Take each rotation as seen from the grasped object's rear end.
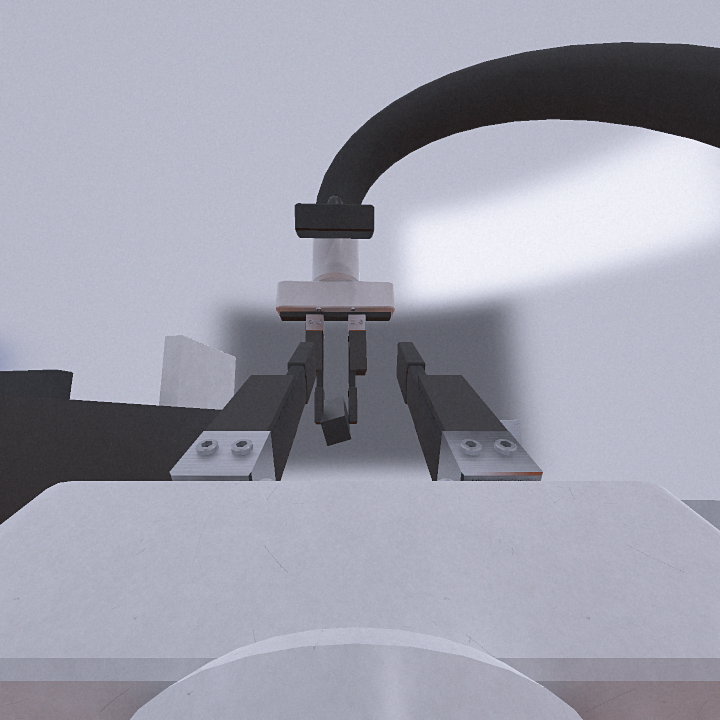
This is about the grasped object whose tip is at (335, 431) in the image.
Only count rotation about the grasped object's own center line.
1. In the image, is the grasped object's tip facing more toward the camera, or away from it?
toward
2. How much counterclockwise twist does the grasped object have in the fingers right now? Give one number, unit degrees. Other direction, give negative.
-16
